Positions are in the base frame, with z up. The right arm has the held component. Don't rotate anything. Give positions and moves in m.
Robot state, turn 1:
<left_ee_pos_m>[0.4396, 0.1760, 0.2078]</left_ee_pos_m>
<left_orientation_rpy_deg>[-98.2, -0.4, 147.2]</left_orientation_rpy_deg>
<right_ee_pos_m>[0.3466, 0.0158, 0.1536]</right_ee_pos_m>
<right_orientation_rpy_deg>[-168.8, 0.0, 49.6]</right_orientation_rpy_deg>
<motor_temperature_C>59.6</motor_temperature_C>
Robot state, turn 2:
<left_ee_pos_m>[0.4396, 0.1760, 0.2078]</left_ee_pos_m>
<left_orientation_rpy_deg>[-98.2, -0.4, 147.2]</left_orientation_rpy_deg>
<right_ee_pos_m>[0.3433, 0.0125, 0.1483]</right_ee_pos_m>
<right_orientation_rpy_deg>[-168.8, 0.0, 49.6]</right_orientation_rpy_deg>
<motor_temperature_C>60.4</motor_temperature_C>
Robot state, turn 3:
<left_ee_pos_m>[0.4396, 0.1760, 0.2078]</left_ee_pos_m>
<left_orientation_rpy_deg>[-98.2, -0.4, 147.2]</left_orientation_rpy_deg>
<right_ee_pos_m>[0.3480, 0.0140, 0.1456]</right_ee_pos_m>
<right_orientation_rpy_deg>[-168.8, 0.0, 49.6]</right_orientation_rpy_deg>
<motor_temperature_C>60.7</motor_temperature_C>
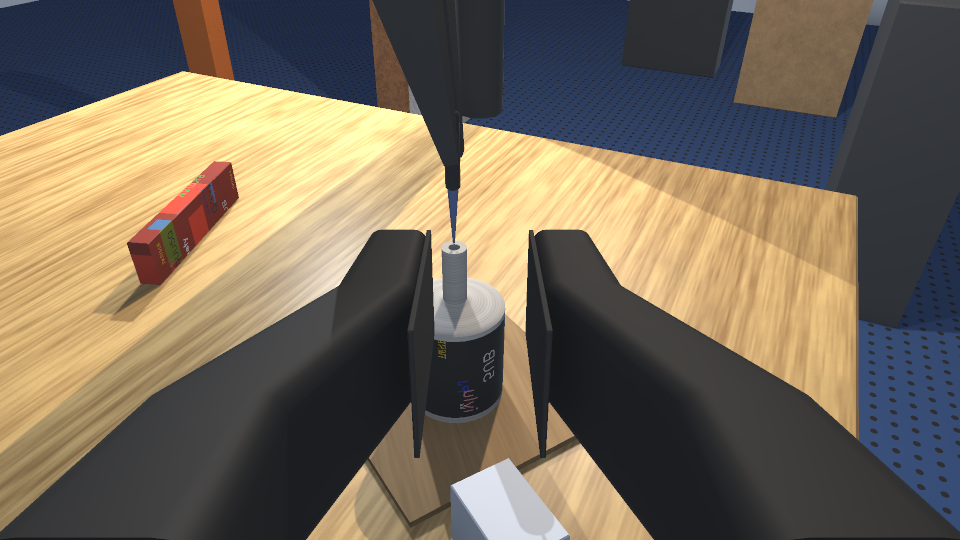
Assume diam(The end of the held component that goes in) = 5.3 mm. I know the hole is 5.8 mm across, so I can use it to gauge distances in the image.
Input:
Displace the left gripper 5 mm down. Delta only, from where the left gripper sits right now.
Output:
[0.0000, 0.0000, -0.0050]
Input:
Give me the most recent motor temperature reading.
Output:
60.7 C
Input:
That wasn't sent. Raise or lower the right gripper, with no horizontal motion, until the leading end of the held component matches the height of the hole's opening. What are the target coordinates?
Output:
[0.3480, 0.0140, 0.1431]
